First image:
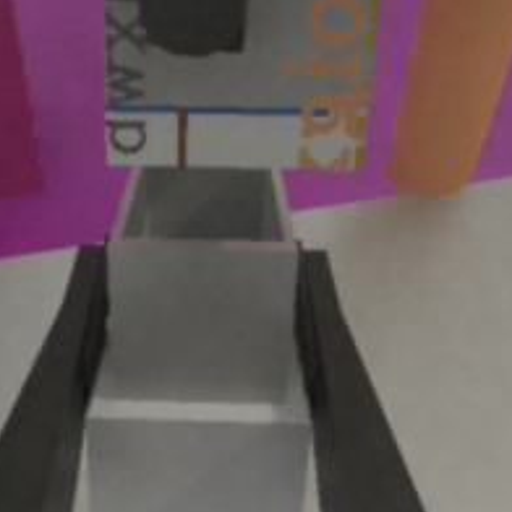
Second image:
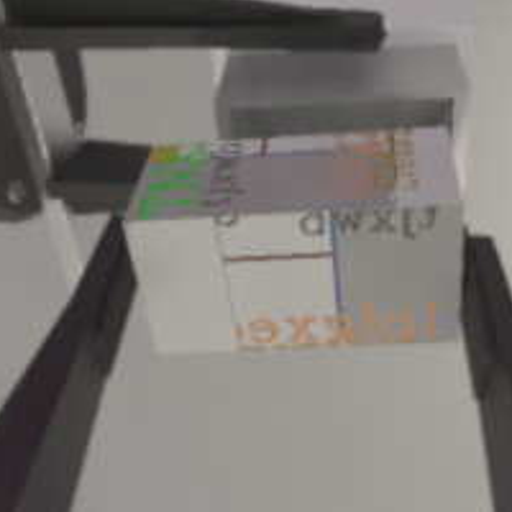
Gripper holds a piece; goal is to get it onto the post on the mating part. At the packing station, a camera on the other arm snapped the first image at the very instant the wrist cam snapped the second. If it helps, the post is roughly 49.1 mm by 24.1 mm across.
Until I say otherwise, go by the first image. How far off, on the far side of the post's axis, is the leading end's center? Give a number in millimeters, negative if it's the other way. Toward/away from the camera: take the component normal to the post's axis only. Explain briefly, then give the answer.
The first image: leading end at [227, 110], post at [205, 185]
The second image: leading end at [304, 201], post at [342, 152]
Let g be the gap along the axis, d the offset away from the first image's camera, and s the offset to the right in the first image
s ≈ 2.8 mm
In the first image it looks 10.5 mm out along the axis: 0.95 g + 0.32 d = 10.5
In the second image it looks -7.3 mm across the axis (right is positive): 1.0 d + 0.03 s = -7.3
Solving: g = 13.5 mm, d = -7.4 mm
Answer: -7.4
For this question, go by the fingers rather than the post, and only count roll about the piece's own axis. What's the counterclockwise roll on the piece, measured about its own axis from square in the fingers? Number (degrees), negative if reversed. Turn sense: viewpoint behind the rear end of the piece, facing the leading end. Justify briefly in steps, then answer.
Across its leading end, its midline runs from [126, 108] to [326, 112]
Square in the fingers, that would run from [129, 104] to [327, 115]
So it's rolled about 8° counterclockwise
Answer: 8
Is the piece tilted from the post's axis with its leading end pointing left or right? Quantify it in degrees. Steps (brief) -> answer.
Leading end at [227, 110]
10 mm back along its center line: [229, 35]
If it were straight, that would be at [229, 35]
The difference has a component of 0.2 px left
At about 7.54 px/mm, that's 0.2 / 7.54 = 0.0 mm
Its rear end leans asin(0.0 / 10) = 0° that way
Answer: 0°
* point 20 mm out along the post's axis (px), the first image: [209, 52]
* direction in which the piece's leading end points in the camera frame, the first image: [-0.02, 0.90, 0.44]
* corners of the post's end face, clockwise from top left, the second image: [213, 102], [470, 89], [463, 199], [228, 208]
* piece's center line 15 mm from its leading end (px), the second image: [300, 246]
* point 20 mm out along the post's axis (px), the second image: [342, 205]
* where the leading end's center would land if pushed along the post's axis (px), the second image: [306, 166]
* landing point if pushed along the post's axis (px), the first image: [223, 202]
